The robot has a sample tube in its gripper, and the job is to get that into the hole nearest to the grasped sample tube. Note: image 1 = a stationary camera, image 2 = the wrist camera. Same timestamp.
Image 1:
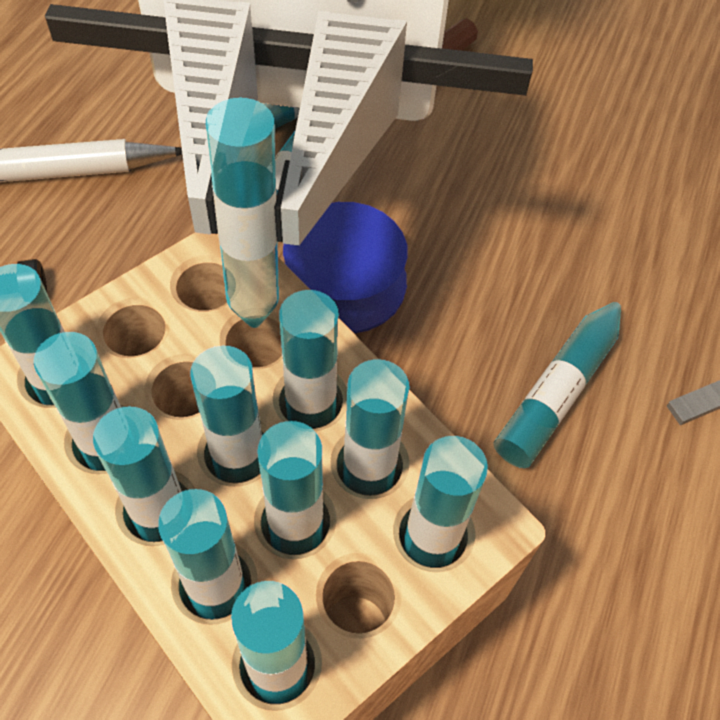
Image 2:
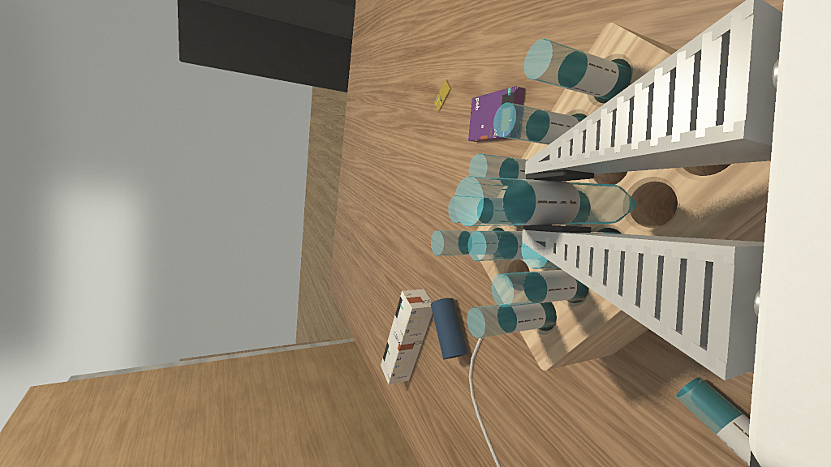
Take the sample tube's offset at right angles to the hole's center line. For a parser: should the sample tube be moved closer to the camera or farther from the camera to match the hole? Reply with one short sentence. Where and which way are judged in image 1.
It should be moved farther from the camera.
